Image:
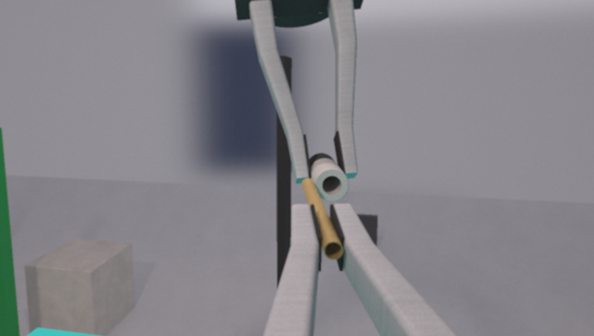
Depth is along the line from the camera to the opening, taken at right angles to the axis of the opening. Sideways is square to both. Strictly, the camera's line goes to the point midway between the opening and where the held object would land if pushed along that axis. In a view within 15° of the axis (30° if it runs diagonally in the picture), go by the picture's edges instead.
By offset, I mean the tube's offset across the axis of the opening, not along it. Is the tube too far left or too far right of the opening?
left

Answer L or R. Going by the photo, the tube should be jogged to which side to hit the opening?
R

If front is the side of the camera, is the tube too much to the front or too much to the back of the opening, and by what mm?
Too much to the front, 7.1 mm.
